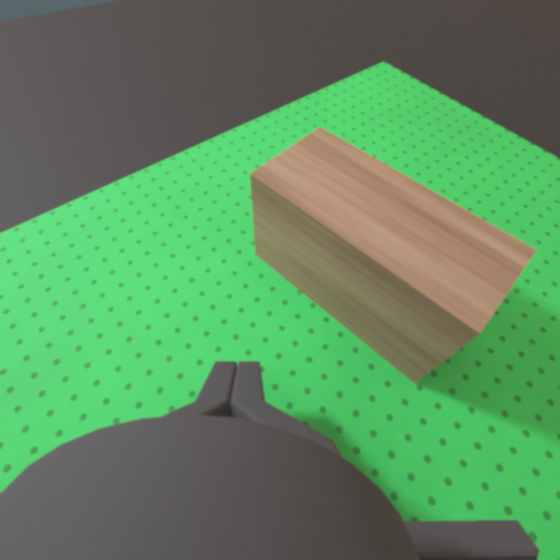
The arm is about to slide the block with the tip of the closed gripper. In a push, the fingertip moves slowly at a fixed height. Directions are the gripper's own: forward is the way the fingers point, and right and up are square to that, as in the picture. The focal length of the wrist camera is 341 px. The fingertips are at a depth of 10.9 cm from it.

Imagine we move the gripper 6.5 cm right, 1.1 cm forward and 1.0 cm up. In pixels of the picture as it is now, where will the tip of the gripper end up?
(429, 341)

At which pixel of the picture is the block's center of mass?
(366, 252)

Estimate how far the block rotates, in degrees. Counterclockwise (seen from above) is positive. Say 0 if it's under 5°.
19

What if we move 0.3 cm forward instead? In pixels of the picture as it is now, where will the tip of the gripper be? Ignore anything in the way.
(238, 381)

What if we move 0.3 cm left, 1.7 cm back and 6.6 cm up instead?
(210, 163)

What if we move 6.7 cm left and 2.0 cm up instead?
(12, 328)
